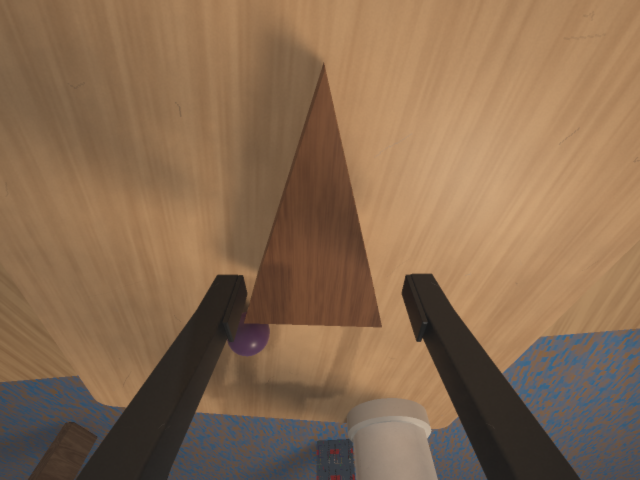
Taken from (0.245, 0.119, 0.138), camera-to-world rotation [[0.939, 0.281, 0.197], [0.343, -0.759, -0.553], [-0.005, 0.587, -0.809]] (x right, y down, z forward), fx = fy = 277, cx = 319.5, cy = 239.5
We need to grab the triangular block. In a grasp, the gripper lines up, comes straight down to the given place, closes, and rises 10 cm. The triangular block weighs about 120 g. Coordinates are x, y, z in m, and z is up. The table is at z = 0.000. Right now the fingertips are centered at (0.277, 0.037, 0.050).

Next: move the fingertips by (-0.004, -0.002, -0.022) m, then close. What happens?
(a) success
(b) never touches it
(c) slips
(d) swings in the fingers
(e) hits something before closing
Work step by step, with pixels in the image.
Open fingertips: (246, 254) and (384, 253)
Their height above the table: 0.028 m
Way in: clear.
The fingers overlap it by 0.013 m from their tips.
Width at the pads: 0.054 m
Once gripped, the pads press on it about 20° from head-on.
Weight: about 120 g
Center of mass: (316, 245), 0.001 m horizontally from the middle of where it's gripped
The pads can hold that.
Answer: a
